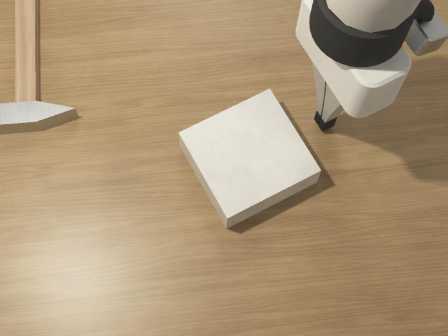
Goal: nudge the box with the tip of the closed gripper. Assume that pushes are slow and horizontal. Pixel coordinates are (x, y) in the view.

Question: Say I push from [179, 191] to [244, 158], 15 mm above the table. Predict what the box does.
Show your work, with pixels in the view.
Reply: In the view, it goes mostly right.
The center of mass is at [248, 157].
The push's line passes through the center of mass.
Pushing right, through the center of mass, slides it with almost no turn.
Answer: It slides along with almost no turn.
